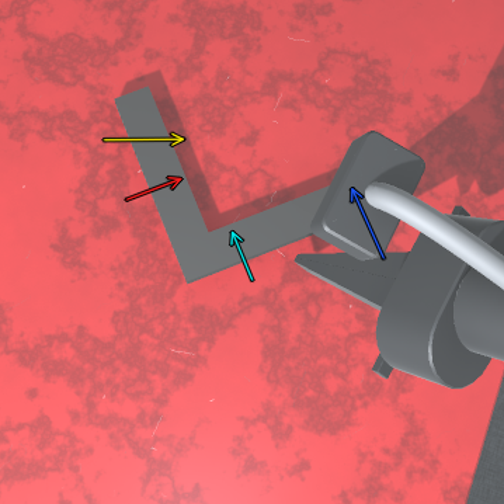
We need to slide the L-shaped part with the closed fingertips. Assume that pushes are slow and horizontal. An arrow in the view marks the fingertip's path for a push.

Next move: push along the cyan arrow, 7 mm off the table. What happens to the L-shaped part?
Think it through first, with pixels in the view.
The push goes from [252, 280] to [232, 232].
In the view, it goes mostly up.
The center of mass is at [218, 200].
The push's line passes through the center of mass.
Pushing up, through the center of mass, slides it with almost no turn.
Answer: It slides along with almost no turn.
